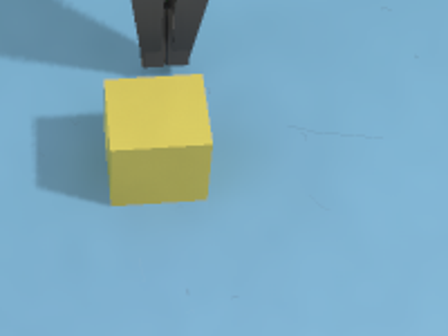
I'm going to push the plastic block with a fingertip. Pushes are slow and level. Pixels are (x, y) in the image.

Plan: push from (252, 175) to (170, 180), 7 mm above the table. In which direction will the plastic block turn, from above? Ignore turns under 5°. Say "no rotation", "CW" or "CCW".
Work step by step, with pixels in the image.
In the image, it goes mostly left.
The center of mass is at (156, 140). Projected to the push's height, it's at (155, 159).
The push's line passes below the center of mass.
Pushing left, below the center of mass, turns it clockwise.
Answer: CW
